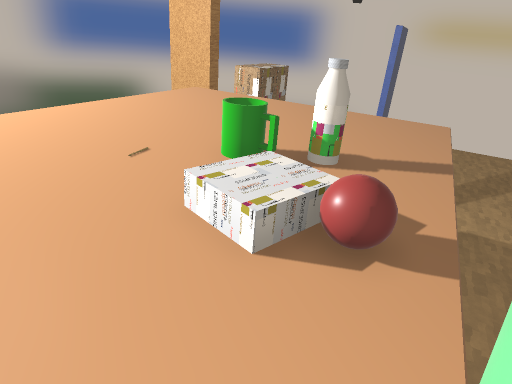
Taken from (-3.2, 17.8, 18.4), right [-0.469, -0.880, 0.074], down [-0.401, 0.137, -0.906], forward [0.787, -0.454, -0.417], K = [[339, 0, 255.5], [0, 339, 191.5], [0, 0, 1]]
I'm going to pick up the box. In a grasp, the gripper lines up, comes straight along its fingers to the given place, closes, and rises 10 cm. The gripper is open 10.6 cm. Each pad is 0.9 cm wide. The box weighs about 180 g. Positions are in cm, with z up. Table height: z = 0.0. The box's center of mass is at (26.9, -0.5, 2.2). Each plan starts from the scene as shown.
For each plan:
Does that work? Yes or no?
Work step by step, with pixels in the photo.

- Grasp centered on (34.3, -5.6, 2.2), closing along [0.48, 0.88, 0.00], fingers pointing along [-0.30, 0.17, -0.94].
Open fingertips: (230, 163) and (307, 169)
Their height above the table: 2.2 cm
Way in: clear.
The fingers overlap it by 0.4 cm from their tips.
They only catch its edge, so the first finger pushes it aside.
Answer: No

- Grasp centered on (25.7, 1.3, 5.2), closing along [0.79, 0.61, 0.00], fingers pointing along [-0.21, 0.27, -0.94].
Open fingertips: (212, 164) and (303, 186)
Their height above the table: 5.2 cm
Way in: clear.
Between the pads: nothing. They close 0.5 cm short of it.
Answer: No
